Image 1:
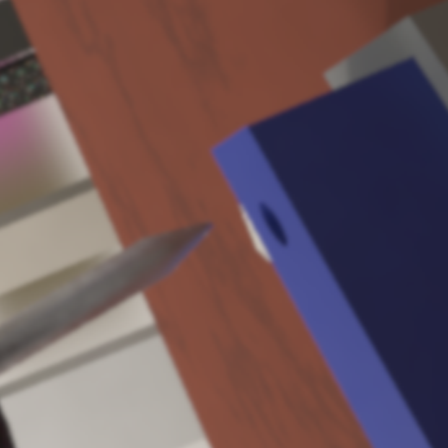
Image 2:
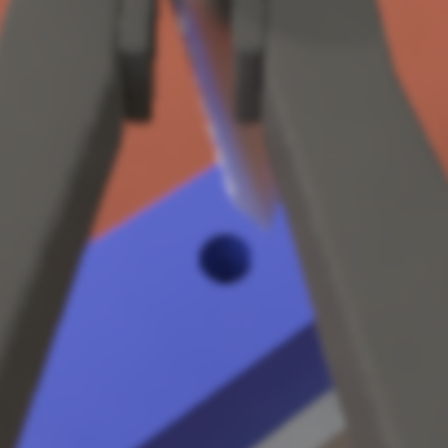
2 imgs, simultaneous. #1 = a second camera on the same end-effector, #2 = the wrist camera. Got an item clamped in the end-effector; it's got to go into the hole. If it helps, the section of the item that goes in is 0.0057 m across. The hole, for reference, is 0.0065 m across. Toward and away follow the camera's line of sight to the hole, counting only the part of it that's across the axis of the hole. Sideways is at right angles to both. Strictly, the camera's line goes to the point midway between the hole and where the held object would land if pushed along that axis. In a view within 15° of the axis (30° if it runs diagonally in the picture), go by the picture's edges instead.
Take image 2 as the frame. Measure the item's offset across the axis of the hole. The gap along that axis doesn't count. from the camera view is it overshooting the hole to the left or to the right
to the right
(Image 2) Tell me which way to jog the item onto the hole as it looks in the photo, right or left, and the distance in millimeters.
Left, 5 millimeters
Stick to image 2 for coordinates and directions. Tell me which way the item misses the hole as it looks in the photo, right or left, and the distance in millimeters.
Right, 5 millimeters
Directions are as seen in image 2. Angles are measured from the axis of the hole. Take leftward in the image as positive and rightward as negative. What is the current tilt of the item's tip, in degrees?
-9.6°
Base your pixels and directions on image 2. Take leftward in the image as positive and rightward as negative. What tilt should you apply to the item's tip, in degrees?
9.6°
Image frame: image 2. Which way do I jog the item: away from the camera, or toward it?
away
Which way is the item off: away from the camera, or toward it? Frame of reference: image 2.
toward
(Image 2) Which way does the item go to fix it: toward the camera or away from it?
Away from the camera, 1 mm.
